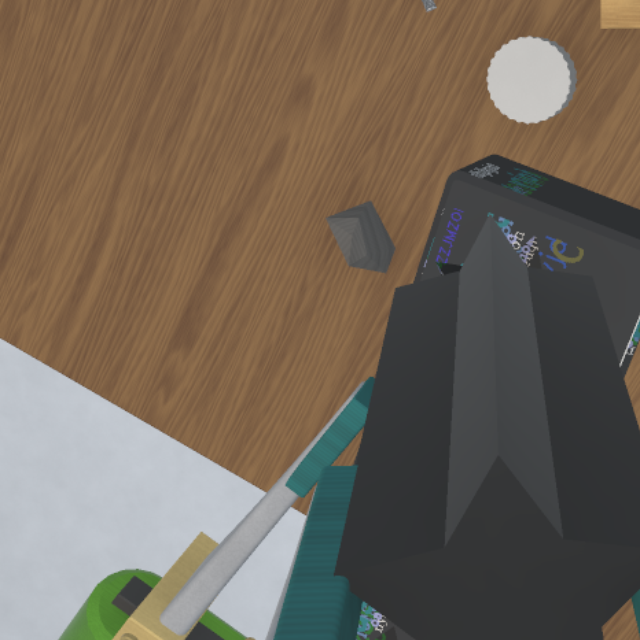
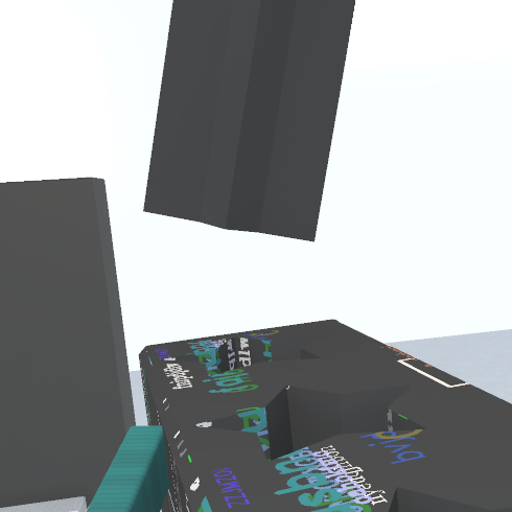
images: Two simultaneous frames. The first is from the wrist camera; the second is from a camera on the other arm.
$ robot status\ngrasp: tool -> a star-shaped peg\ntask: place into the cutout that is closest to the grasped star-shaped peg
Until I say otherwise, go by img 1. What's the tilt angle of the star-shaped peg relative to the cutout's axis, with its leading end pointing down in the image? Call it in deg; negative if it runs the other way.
-7

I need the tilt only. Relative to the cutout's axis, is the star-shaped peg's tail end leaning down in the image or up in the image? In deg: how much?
down, 7 degrees
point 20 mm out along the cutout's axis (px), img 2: x=241, y=270
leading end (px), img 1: x=496, y=311
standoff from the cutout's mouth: 30.0 mm

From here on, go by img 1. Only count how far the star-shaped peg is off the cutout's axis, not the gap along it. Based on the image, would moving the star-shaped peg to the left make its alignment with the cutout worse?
No

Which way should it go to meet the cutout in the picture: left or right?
Left
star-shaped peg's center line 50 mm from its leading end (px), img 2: x=264, y=19

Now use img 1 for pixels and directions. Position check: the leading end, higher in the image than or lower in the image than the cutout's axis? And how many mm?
higher, 9.5 mm

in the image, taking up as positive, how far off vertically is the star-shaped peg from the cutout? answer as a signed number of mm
+9.5 mm
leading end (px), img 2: x=232, y=226
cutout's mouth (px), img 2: x=250, y=352
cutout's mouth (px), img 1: x=505, y=317

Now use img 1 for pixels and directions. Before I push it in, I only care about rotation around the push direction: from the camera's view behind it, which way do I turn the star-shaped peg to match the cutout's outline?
Clockwise

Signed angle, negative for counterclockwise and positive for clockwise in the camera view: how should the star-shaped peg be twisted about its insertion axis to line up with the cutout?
22°
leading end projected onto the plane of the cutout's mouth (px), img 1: x=522, y=279
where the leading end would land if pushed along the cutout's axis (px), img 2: x=245, y=344

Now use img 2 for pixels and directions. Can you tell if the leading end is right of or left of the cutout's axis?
left
